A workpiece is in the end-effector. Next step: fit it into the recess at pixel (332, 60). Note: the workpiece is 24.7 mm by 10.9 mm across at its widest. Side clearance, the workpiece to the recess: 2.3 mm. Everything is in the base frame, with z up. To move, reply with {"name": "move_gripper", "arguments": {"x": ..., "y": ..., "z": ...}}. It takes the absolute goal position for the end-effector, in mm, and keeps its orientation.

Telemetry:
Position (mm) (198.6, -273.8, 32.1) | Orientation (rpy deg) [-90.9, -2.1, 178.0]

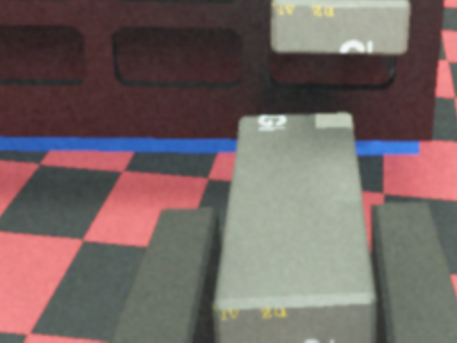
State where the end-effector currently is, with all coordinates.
(198.6, -273.8, 32.1)
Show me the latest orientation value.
[-90.9, -2.1, 178.0]
